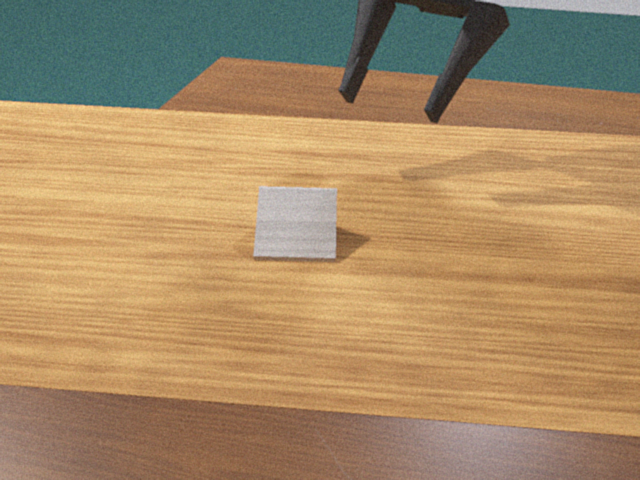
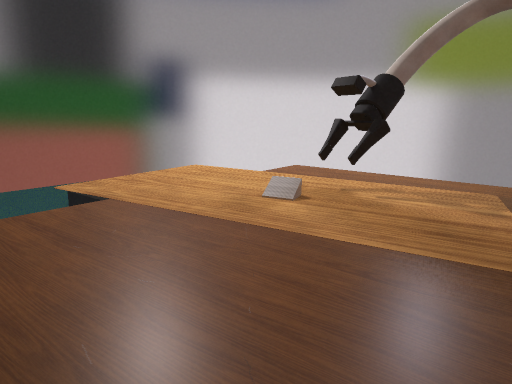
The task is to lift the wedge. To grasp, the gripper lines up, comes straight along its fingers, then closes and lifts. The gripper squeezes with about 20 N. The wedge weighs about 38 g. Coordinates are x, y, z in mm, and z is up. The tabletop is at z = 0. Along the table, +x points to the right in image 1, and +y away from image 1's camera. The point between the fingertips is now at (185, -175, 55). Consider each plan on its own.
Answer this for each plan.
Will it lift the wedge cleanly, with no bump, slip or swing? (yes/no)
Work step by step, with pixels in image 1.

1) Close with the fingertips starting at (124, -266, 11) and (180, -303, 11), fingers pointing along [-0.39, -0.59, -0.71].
Open fingertips: (303, 211) and (389, 238)
Their height above the table: 11 mm
Way in: a finger hits the wedge at (302, 195).
Answer: no

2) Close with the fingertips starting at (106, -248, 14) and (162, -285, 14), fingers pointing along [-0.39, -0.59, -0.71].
Open fingertips: (278, 195) and (360, 220)
Their height above the table: 14 mm
Way in: clear.
The fingers overlap it by 15 mm from their tips.
They meet a corner or a slope.
That's too steep for friction to hold.
Answer: no
